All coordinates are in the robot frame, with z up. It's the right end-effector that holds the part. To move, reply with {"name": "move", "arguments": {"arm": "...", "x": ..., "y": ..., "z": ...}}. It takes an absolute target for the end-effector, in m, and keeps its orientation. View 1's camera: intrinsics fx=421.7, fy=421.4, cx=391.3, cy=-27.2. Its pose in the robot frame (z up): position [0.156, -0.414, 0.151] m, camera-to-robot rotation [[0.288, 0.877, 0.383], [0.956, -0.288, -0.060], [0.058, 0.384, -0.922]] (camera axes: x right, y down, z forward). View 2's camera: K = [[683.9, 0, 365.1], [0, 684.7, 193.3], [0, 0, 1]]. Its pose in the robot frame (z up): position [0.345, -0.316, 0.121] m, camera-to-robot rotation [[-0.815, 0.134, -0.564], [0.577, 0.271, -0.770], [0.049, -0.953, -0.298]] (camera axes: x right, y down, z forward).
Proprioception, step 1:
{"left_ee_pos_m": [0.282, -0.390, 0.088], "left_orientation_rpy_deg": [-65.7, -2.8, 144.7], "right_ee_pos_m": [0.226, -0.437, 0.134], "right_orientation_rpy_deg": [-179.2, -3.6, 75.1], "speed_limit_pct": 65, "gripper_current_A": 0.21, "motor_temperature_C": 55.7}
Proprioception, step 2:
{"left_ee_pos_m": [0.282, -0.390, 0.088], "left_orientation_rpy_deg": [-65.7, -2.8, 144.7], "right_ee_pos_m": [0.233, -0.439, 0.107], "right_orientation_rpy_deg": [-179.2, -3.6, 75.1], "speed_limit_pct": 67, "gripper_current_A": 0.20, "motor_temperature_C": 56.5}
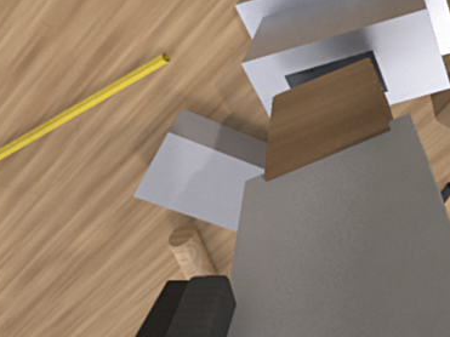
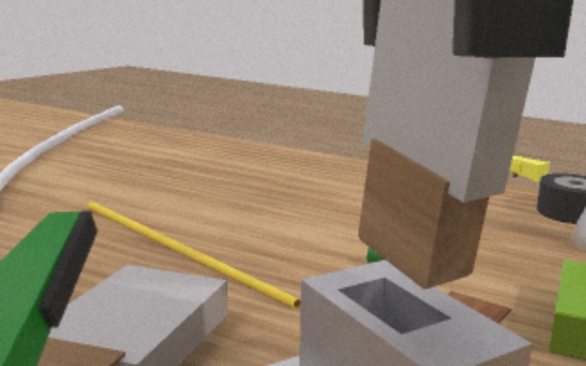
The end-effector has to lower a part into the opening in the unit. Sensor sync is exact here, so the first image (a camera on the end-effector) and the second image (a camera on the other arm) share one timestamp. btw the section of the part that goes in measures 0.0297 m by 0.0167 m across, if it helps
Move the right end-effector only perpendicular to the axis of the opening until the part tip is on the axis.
{"name": "move", "arguments": {"arm": "right", "x": 0.238, "y": -0.440, "z": 0.107}}
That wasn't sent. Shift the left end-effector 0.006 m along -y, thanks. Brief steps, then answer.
Now at [0.282, -0.390, 0.088]
Move by [0.000, -0.006, 0.000]
x: 0.282 + 0.000 = 0.282
y: -0.390 - 0.006 = -0.396
z: 0.088 + 0.000 = 0.088
=> {"name": "move", "arguments": {"arm": "left", "x": 0.282, "y": -0.396, "z": 0.088}}
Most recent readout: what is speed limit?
67%
